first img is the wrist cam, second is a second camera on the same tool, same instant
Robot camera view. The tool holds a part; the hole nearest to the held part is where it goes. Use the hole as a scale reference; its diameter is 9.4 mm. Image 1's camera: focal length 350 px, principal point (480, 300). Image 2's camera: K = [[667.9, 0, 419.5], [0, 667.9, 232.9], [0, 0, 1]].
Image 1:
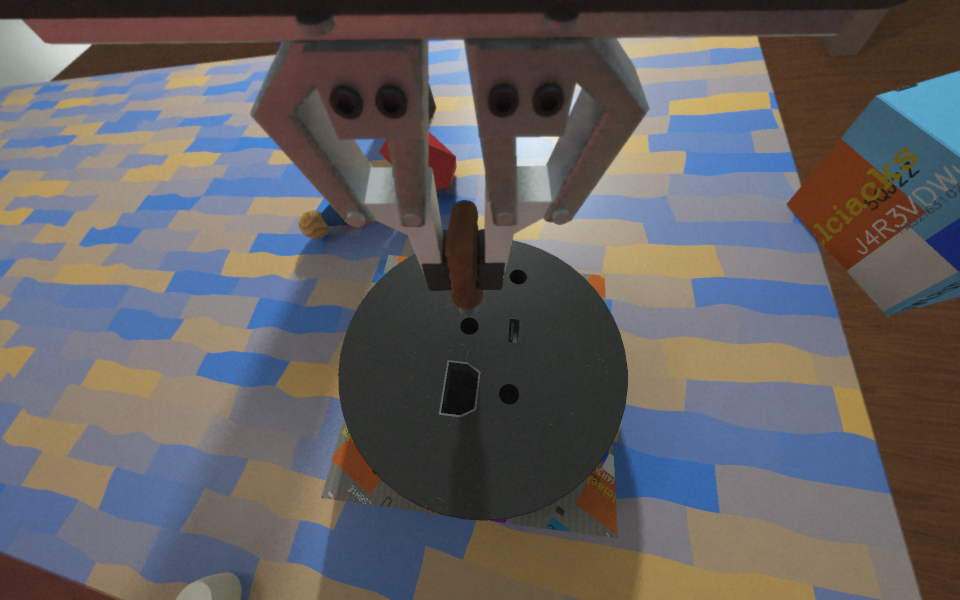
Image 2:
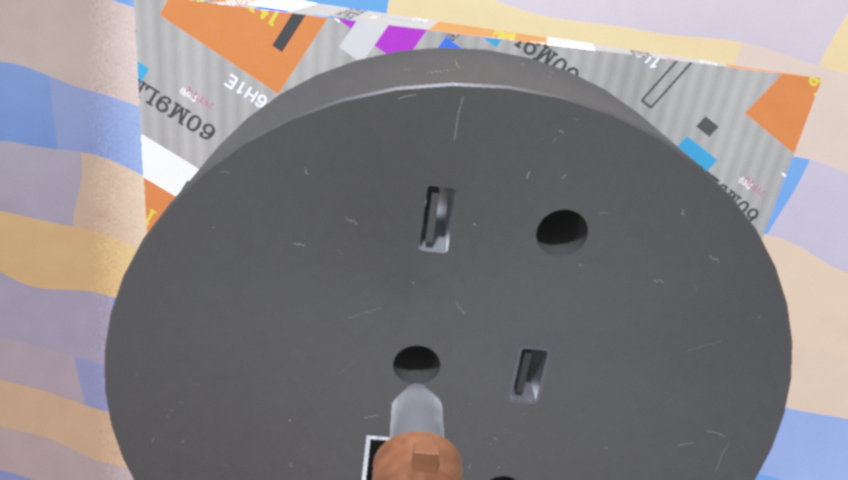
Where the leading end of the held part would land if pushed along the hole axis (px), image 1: (469, 321)
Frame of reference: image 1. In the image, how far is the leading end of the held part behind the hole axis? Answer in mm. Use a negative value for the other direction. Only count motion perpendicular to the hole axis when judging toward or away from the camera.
3
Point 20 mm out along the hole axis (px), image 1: (468, 309)
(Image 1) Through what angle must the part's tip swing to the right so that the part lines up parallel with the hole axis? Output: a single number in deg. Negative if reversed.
0
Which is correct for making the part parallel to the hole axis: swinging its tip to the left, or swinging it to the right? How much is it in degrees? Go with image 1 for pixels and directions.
0°
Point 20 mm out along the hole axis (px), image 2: (417, 436)
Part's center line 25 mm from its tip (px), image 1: (466, 286)
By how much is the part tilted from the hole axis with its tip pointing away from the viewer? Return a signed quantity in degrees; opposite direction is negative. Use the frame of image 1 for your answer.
0
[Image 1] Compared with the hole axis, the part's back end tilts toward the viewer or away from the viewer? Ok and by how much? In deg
0°
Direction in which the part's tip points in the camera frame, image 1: [0.00, 0.45, 0.89]
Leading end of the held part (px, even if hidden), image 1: (468, 311)
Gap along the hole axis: 12 mm
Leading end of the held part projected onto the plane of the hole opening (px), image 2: (416, 354)
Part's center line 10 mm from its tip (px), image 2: (417, 432)
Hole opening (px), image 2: (416, 365)
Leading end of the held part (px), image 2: (416, 393)
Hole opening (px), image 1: (469, 326)
